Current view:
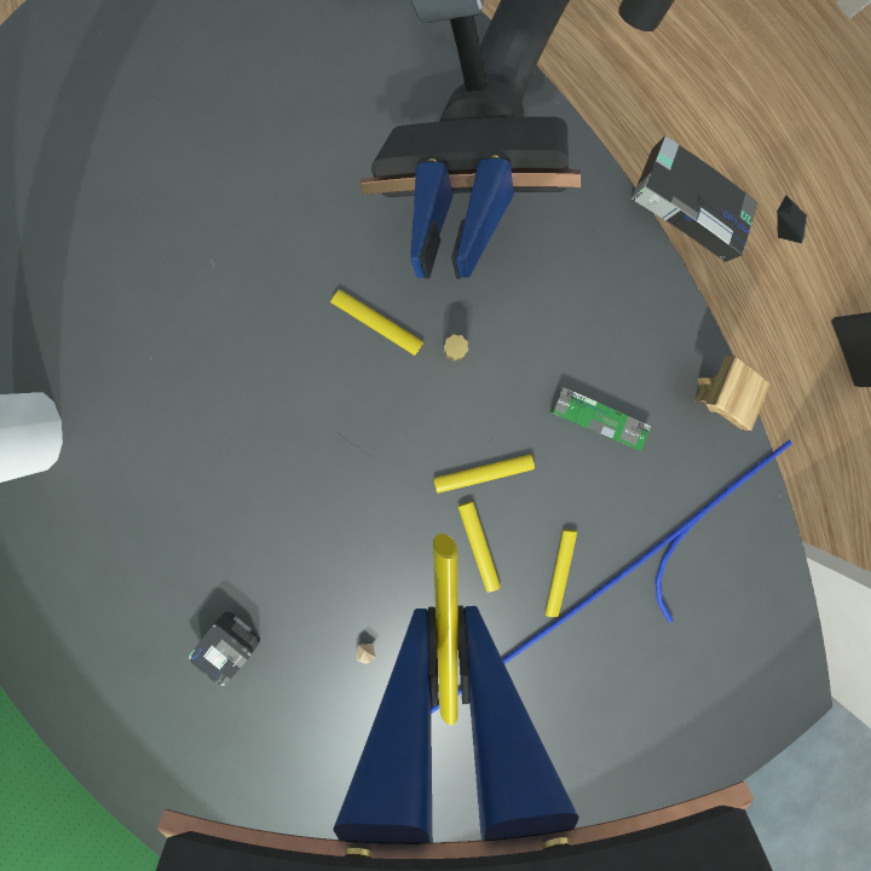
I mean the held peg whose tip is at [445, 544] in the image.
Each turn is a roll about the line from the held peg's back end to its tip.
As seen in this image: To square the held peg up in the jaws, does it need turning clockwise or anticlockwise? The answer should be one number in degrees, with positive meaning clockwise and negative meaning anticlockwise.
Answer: 11
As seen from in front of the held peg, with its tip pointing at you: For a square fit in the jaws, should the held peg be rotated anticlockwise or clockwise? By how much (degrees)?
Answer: 11° clockwise
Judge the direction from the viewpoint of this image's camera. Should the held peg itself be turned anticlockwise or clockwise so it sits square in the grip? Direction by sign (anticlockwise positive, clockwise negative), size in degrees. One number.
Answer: -11
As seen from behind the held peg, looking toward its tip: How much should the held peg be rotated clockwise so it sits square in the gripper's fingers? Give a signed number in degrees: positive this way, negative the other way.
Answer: -11
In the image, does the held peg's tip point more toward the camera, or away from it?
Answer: toward
